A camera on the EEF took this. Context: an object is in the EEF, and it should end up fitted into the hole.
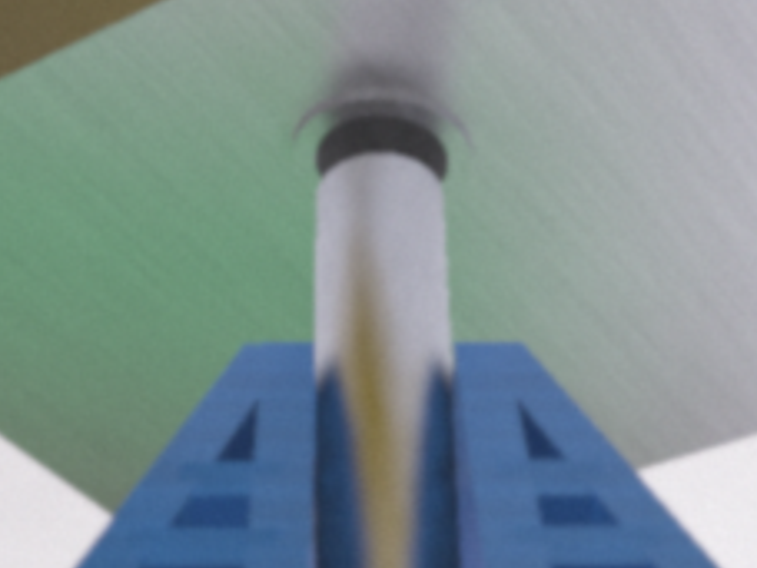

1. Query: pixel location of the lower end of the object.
[379, 199]
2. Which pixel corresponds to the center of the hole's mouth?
[381, 161]
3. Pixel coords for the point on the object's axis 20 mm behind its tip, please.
[384, 420]
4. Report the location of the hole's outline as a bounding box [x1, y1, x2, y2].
[314, 115, 448, 205]
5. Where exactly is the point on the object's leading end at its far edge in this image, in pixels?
[377, 242]
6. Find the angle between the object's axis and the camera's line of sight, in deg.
46
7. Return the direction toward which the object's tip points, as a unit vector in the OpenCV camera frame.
[-0.02, -0.77, 0.63]
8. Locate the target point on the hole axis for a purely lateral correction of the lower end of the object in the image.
[379, 199]
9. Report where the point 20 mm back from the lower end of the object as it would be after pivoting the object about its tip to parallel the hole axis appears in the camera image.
[366, 432]
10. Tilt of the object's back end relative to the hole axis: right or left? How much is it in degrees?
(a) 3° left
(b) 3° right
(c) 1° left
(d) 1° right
b
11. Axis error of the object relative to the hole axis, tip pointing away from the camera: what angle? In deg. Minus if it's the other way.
+4
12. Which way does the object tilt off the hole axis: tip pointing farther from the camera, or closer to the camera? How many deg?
4° farther
